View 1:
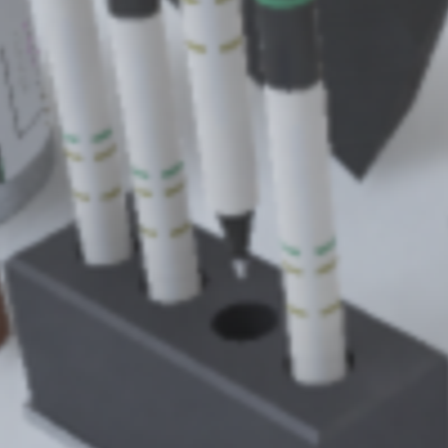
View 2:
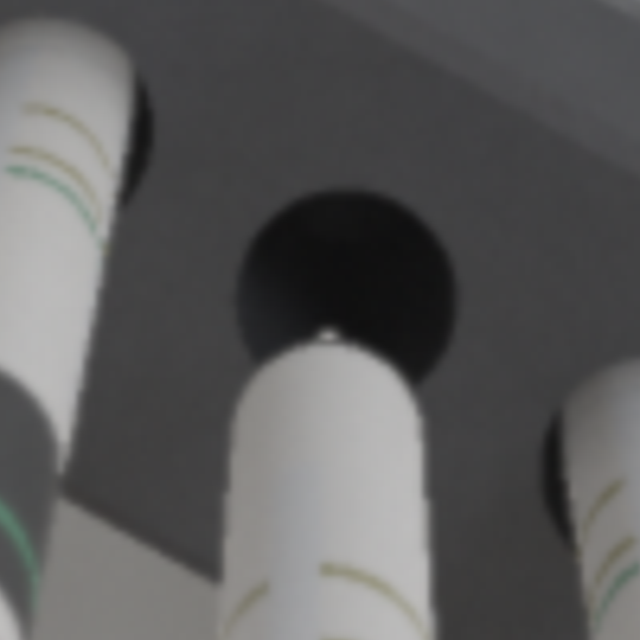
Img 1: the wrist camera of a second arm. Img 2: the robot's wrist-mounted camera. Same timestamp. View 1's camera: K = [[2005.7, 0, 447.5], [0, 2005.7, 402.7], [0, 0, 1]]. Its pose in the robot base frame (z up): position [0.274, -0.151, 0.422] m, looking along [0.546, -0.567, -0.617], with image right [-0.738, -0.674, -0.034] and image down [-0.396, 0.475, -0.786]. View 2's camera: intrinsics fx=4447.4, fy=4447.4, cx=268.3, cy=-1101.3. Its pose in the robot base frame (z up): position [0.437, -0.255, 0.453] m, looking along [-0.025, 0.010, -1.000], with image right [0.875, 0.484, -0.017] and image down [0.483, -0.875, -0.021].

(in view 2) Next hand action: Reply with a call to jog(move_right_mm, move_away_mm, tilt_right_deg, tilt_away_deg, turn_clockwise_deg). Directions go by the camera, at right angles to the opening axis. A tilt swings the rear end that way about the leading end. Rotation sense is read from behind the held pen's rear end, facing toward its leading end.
jog(0.9, 0.8, 0, 0, 0)
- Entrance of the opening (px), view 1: [244, 321]
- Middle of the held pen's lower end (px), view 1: [242, 276]
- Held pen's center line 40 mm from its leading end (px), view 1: [213, 32]
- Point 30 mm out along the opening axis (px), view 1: [224, 149]
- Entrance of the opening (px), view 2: [346, 300]
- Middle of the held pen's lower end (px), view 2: [327, 342]
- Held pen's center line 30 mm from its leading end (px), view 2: [325, 585]
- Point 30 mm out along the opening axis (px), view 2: [347, 524]
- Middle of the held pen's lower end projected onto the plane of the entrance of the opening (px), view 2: [328, 283]
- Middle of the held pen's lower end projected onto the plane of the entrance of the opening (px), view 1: [248, 324]
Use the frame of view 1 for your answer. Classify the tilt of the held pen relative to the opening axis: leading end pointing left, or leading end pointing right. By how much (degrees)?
0 deg
